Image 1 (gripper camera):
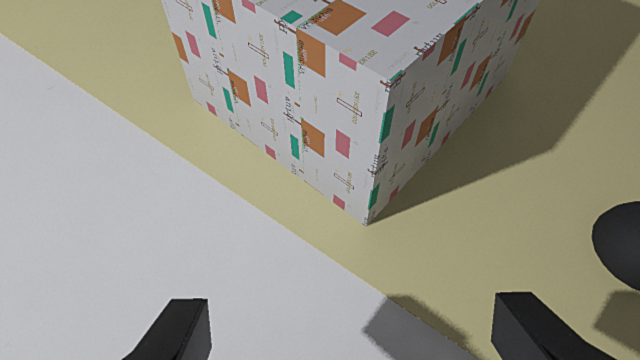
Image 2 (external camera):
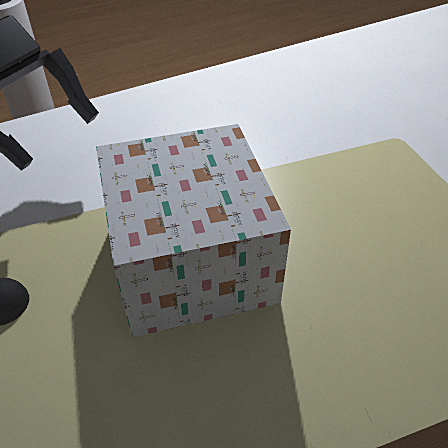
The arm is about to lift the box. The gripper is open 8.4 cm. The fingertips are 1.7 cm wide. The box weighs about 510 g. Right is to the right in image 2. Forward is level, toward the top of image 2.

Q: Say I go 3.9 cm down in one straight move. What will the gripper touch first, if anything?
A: Nothing
